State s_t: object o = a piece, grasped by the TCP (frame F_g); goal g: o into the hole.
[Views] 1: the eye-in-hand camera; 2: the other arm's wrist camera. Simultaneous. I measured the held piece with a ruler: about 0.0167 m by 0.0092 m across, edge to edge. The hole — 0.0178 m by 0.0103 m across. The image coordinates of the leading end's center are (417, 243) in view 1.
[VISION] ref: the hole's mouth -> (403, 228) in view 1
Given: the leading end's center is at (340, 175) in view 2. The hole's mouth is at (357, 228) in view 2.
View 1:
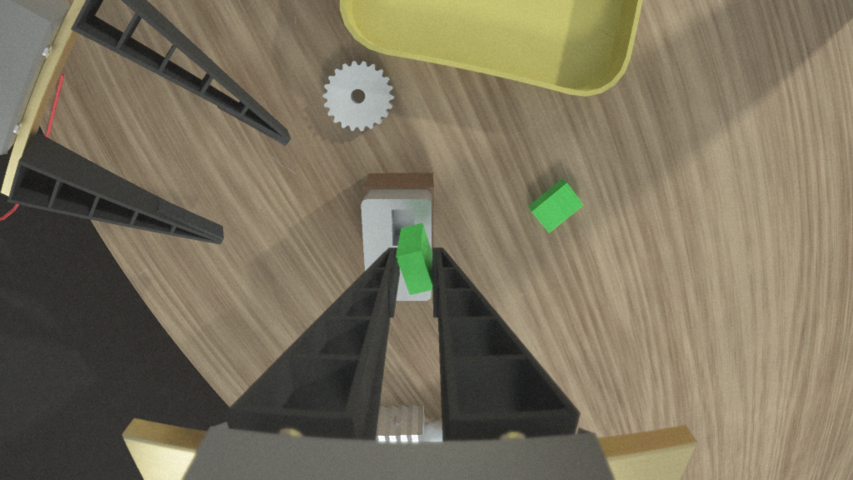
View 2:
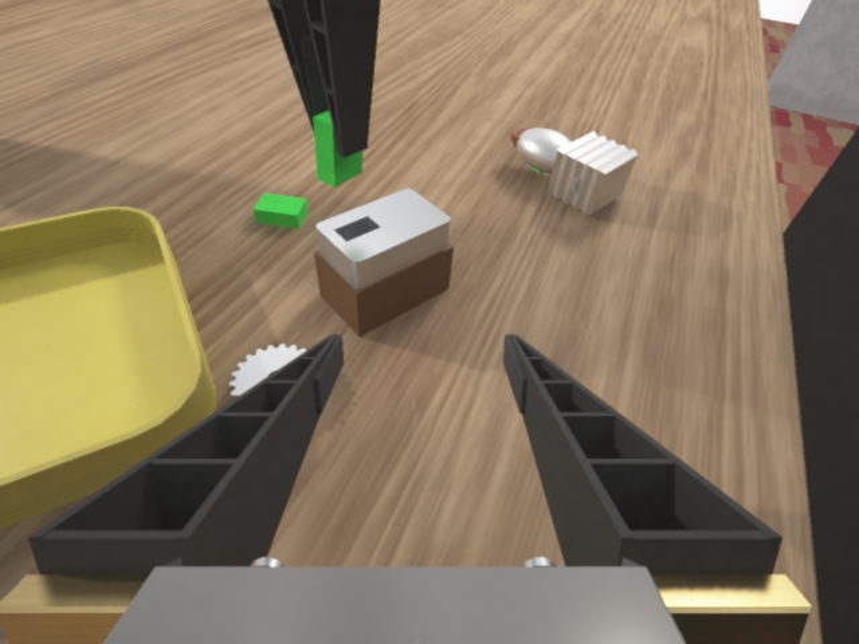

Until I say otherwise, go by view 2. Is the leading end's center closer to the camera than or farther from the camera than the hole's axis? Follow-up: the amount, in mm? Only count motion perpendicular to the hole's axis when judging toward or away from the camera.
Farther, 5.1 mm

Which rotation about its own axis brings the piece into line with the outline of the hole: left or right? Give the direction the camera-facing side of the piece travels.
Left

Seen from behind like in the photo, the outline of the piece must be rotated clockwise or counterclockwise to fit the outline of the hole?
clockwise

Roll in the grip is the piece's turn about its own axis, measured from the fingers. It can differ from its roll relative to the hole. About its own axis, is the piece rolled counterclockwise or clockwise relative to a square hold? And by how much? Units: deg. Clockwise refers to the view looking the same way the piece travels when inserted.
Counterclockwise, 16°
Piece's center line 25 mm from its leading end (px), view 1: (415, 273)
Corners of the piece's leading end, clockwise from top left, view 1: (401, 228), (422, 222), (434, 258), (412, 263)
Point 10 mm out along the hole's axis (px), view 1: (402, 236)
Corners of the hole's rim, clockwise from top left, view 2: (333, 229), (367, 215), (381, 227), (346, 241)
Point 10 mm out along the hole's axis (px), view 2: (356, 208)
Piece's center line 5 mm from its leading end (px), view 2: (340, 164)
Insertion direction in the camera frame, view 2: [-0.06, 0.68, 0.73]
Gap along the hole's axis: 22.6 mm
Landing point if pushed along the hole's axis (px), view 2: (344, 222)
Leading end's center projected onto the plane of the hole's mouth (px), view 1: (418, 223)

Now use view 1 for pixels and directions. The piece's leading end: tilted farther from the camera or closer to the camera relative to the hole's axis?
Closer

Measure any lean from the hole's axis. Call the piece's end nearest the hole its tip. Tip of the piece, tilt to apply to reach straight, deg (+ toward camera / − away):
-3°

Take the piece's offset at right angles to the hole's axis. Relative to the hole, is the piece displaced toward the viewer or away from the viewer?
Toward the viewer

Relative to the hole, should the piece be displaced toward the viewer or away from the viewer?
Away from the viewer
